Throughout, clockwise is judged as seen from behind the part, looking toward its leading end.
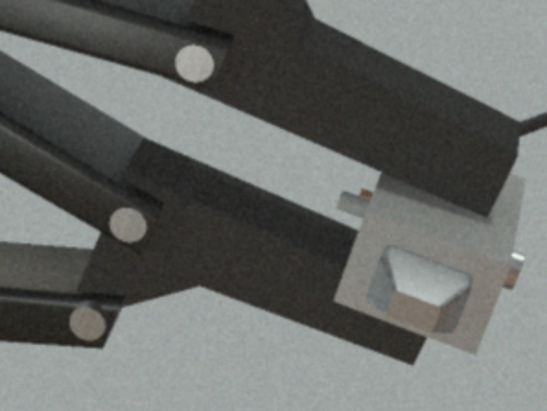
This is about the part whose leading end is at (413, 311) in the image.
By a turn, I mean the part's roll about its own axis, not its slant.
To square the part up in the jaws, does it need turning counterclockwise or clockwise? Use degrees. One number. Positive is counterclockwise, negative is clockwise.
5
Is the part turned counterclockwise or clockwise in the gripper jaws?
Clockwise
